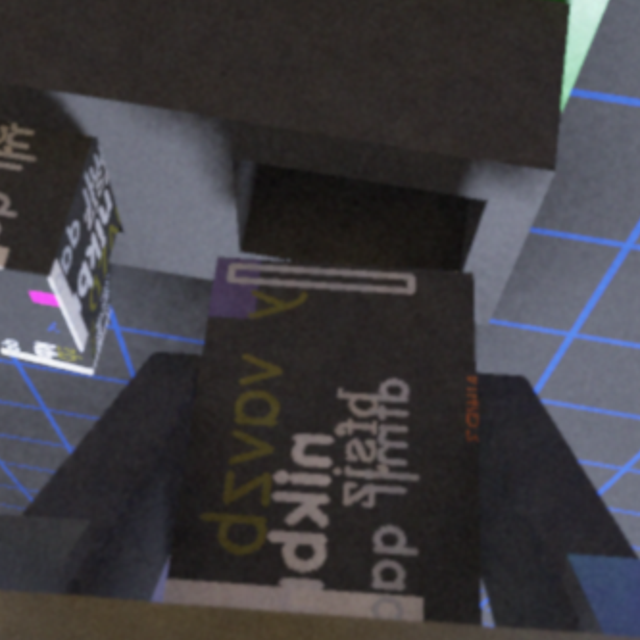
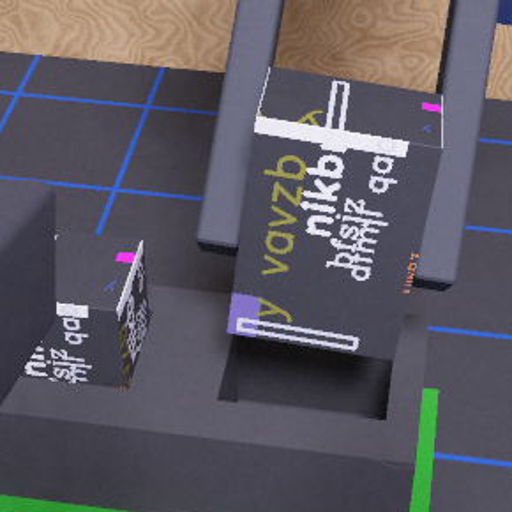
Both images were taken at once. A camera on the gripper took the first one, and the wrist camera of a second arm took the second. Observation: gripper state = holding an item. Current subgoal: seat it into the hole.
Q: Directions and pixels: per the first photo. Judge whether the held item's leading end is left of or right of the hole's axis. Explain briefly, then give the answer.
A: Leading end at [341, 315], hole at [353, 228]
Gap along the axis ≈ 15.7 mm
Pushed straight in, it lands at [358, 225]
Its miss has a component of 4.6 px right
Scale that way ≈ 6.53 px/mm
Offset = 4.6 / 6.53 = 0.7 mm
=> Right
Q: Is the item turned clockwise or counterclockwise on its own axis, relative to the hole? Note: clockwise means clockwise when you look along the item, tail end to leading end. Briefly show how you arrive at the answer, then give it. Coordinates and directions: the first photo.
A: Across its leading end, its midline runs from [223, 308] to [461, 323]
Matched to the hole, that would run from [222, 305] to [460, 325]
So it's rolled about 2° counterclockwise
=> Counterclockwise
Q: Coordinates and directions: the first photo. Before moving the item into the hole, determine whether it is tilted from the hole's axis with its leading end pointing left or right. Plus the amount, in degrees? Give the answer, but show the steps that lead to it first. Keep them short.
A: Leading end at [341, 315]
30 mm back along its center line: [329, 498]
If it were straight, that would be at [305, 509]
The difference has a component of 20.6 px right
At about 7.53 px/mm, that's 20.6 / 7.53 = 2.7 mm
Its tail end leans asin(2.7 / 30) = 5° that way, so its leading end points left
=> 5° left
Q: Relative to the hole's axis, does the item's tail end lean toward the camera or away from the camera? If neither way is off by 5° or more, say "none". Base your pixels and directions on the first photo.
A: Toward
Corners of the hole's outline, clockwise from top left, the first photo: [232, 158], [488, 200], [457, 288], [239, 252]
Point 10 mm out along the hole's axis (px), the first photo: [342, 284]
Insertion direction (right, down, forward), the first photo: [0.18, -0.92, 0.36]
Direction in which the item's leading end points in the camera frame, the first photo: [0.07, -0.86, 0.51]
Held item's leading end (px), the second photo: [314, 315]
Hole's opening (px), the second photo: [308, 368]
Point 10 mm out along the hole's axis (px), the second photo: [309, 336]
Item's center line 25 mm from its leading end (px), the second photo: [332, 216]
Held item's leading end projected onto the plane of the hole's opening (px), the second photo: [312, 365]
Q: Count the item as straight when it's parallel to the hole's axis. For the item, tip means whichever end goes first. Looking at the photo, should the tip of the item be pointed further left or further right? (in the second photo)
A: It should be pointed further right.
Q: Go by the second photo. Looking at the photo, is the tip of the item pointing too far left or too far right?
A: It's pointing too far left.
